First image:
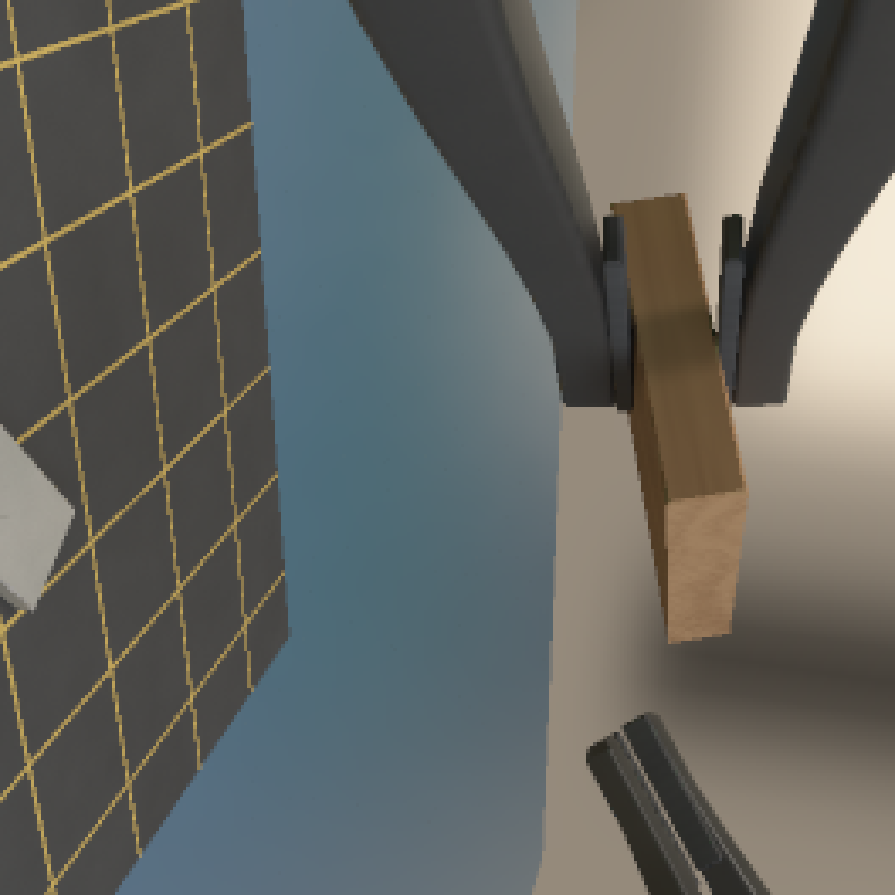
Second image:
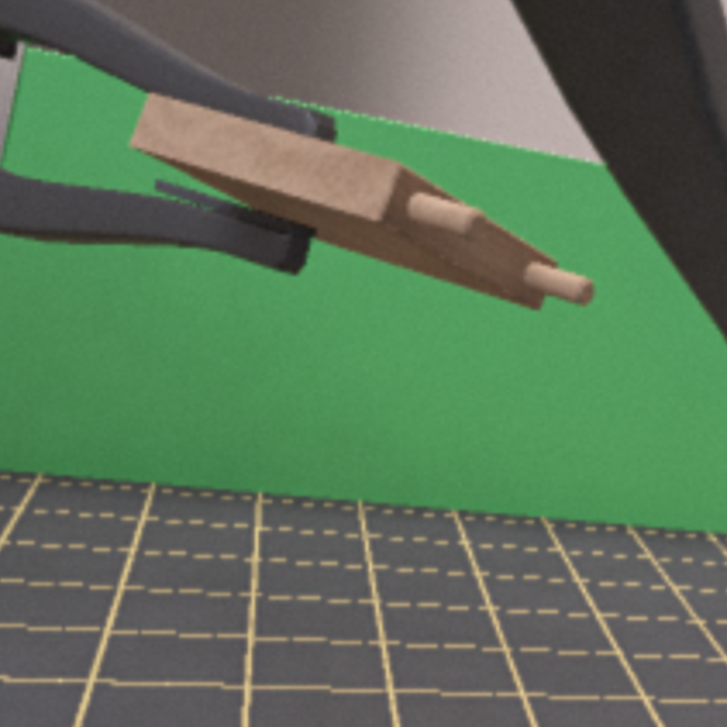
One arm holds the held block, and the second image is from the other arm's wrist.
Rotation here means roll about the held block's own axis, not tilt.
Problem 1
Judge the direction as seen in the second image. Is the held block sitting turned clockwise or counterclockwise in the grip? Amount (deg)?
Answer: Clockwise, 9.8°
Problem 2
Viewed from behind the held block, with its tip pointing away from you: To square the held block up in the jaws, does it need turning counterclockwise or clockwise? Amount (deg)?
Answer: Clockwise, 9.8°
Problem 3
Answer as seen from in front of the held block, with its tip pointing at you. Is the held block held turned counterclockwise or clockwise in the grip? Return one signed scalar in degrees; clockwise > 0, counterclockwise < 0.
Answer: +9.8
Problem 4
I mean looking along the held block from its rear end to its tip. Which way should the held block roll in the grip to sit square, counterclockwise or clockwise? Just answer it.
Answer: Clockwise
